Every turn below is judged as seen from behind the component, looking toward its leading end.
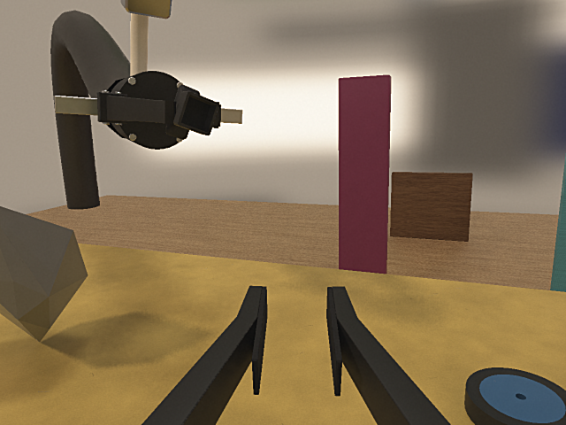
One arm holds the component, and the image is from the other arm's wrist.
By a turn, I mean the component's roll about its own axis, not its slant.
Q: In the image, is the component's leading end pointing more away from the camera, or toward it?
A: Toward
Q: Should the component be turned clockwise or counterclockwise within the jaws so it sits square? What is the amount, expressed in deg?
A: Clockwise, 17.0°
